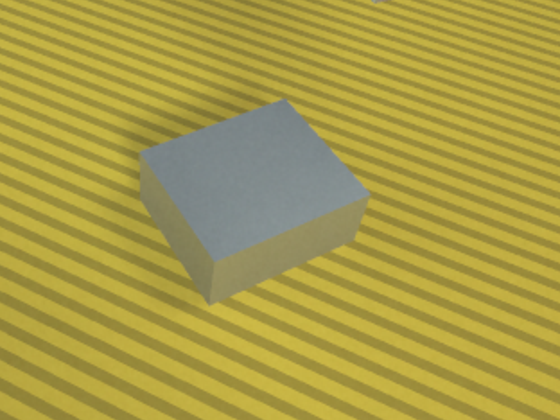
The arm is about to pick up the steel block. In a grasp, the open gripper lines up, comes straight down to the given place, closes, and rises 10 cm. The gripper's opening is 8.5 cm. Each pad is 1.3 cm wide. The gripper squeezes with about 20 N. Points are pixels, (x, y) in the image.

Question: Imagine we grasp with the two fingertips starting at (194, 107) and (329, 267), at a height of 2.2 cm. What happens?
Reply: It's held firmly, and lifts cleanly.
